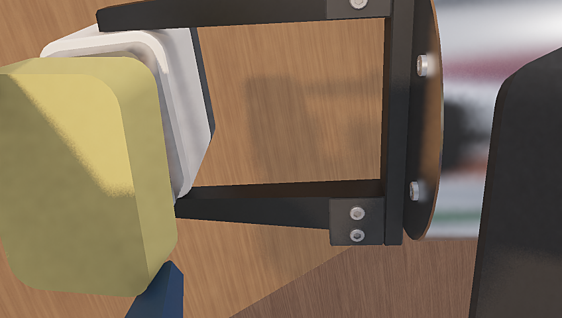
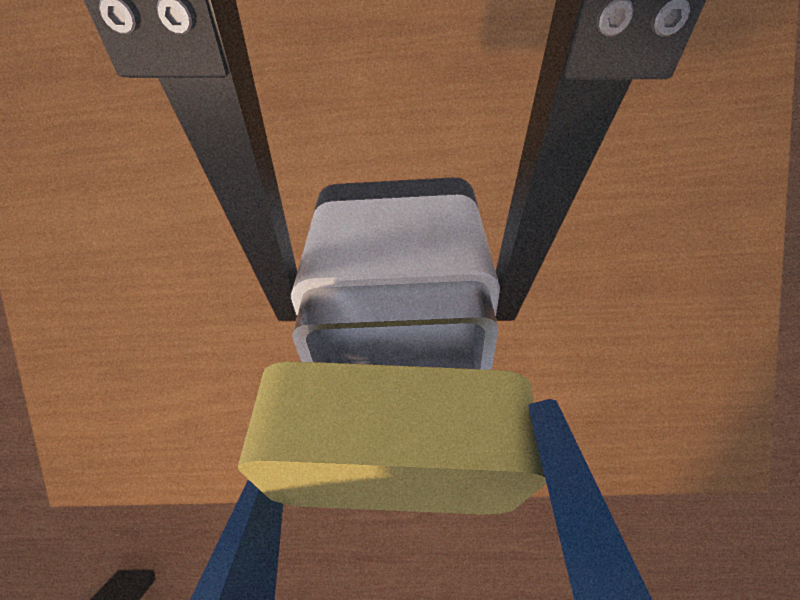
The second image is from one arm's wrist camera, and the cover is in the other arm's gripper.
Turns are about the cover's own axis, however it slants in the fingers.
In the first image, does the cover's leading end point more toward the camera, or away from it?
Away
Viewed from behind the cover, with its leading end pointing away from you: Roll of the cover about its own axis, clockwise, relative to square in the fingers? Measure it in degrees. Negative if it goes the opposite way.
+29
